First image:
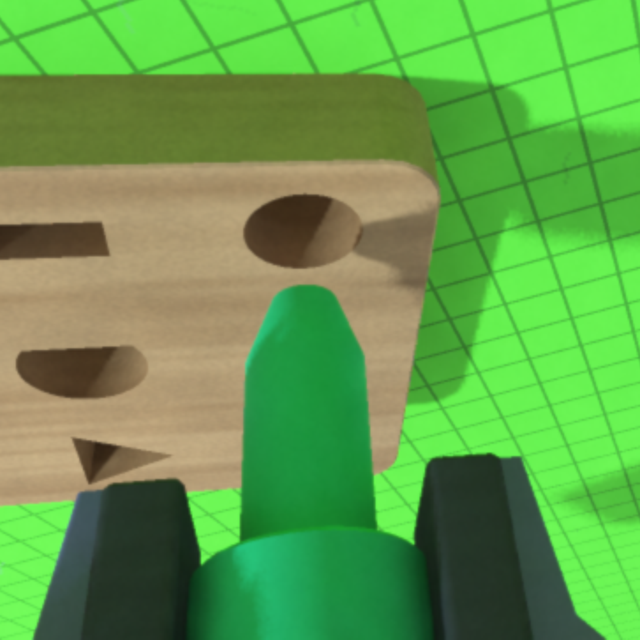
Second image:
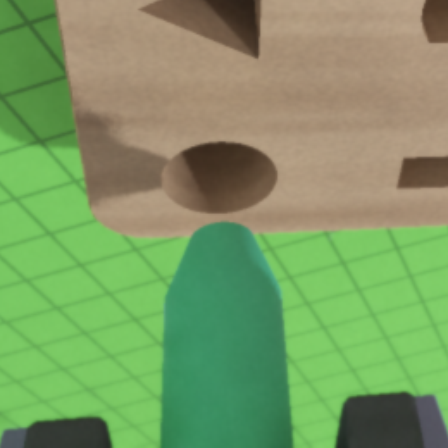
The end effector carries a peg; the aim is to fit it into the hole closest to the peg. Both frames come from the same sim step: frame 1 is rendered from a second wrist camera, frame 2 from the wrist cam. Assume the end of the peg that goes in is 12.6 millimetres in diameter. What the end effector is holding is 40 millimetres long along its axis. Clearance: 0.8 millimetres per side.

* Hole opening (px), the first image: (303, 233)
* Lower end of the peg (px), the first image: (304, 303)
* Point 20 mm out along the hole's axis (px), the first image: (307, 386)
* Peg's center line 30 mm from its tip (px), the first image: (310, 592)
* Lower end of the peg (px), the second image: (222, 240)
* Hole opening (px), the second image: (219, 179)
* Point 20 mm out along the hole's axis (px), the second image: (223, 328)
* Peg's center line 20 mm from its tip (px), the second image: (226, 412)
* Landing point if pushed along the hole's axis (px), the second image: (220, 175)
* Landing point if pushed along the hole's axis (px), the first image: (302, 236)

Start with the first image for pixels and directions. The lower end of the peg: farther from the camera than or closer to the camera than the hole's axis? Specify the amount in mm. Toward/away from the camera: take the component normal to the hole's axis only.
Farther, 1 mm
